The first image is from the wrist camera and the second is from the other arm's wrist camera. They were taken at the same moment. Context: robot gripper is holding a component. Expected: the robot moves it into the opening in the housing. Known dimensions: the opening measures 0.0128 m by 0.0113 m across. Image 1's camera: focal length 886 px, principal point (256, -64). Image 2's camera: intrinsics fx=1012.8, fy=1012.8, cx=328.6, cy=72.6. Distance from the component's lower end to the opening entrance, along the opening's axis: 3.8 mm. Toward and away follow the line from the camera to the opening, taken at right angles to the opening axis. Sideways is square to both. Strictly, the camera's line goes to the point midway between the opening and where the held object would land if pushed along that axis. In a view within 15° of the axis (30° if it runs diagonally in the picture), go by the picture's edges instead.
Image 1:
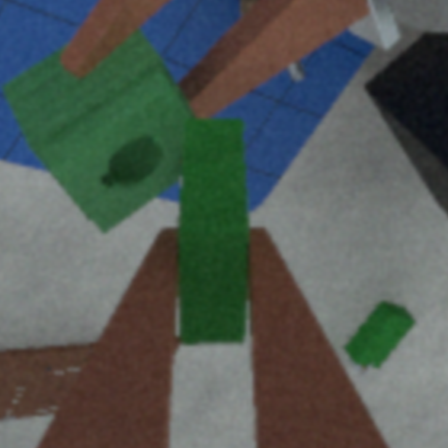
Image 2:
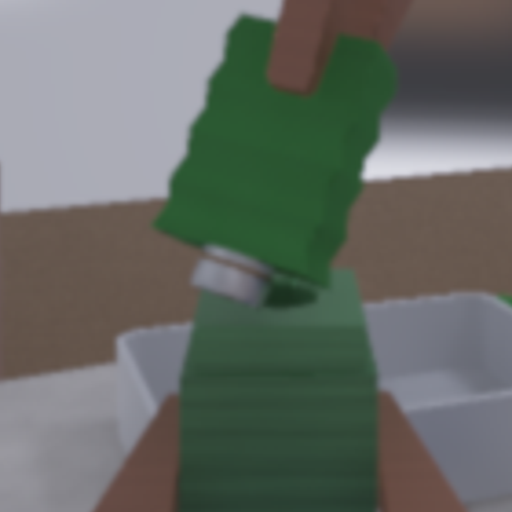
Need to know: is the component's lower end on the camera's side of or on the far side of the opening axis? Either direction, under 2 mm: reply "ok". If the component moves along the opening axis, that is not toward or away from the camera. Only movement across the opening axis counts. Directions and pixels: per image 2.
Camera's side
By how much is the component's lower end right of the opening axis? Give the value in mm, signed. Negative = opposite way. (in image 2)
-7.3
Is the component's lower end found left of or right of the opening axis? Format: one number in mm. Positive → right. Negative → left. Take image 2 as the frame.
-7.3
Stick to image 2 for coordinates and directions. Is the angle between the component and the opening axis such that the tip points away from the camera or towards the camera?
Towards
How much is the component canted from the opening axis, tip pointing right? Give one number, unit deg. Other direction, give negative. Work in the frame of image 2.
-20
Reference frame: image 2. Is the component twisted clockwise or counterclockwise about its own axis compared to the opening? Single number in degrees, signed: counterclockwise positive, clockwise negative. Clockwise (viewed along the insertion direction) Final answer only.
-25
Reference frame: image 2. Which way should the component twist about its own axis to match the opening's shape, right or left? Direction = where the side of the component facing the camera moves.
Right
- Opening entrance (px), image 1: (136, 162)
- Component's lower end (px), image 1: (213, 156)
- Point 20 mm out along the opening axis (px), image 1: (180, 235)
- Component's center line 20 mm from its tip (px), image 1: (213, 221)
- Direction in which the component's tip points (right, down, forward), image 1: [-0.04, -0.33, 0.94]
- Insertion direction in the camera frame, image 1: [-0.48, -0.44, 0.76]
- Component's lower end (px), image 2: (226, 296)
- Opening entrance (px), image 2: (279, 294)
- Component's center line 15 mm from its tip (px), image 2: (265, 188)
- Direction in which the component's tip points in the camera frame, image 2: [-0.32, 0.91, -0.27]
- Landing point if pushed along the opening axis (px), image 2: (226, 325)
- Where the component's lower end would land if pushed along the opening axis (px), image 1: (205, 144)
